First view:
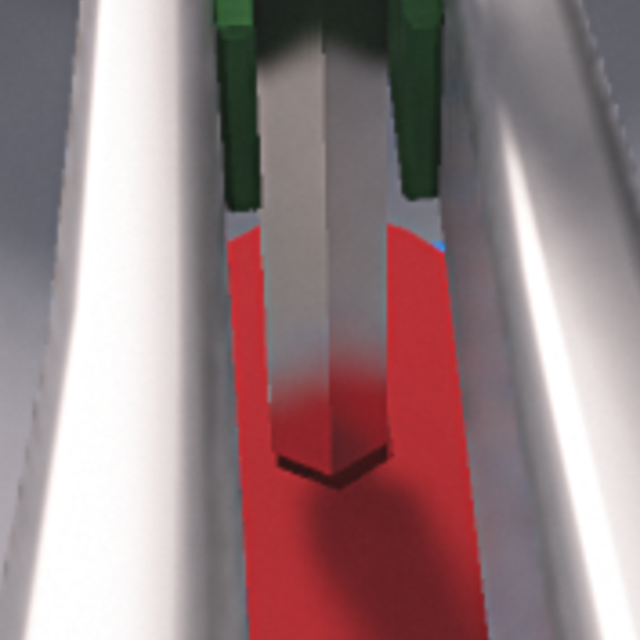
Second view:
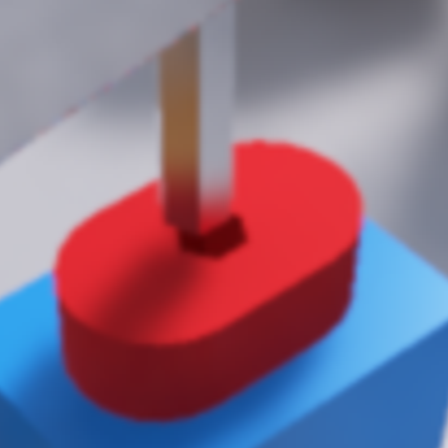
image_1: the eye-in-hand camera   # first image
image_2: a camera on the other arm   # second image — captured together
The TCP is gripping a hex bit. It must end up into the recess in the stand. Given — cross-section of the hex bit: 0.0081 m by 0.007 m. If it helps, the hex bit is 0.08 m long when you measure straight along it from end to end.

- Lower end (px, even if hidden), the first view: [326, 423]
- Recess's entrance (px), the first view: [332, 433]
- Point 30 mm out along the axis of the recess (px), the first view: [325, 124]
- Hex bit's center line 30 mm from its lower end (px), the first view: [319, 107]
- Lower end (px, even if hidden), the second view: [194, 210]
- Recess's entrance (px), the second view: [211, 232]
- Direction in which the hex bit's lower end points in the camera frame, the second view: [0.04, 0.64, 0.76]
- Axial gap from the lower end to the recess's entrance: 3.9 mm
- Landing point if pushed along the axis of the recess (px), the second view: [194, 238]
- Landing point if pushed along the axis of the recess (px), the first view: [327, 460]
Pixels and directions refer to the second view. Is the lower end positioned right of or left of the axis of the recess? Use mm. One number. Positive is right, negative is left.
-1.8
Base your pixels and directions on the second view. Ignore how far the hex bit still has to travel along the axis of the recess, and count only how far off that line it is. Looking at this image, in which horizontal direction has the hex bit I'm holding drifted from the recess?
To the left.
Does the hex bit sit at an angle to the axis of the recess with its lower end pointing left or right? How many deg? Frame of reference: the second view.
0°
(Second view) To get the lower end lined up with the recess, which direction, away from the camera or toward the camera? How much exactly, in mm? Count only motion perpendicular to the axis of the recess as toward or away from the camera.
Away, 0.8 mm
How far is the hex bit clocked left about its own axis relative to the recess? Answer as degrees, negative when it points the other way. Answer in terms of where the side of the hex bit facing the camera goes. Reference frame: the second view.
1
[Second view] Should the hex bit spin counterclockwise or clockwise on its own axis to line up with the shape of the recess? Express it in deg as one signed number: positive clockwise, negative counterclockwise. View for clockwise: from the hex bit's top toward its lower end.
-1
